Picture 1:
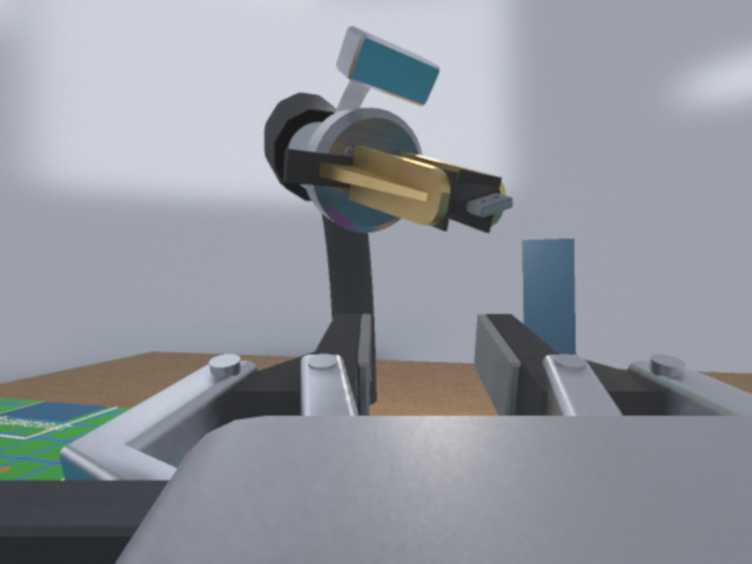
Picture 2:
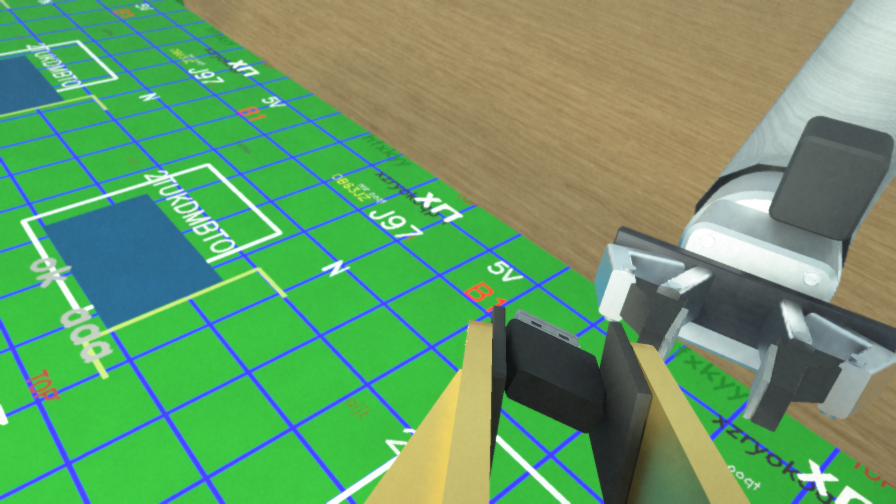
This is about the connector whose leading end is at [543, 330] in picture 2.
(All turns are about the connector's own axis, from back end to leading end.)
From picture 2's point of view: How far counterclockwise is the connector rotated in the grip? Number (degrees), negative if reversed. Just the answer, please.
-19
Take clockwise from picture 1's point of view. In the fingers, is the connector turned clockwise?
no
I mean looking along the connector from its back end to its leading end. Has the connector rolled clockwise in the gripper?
yes
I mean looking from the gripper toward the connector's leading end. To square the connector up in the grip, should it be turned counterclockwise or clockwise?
counterclockwise
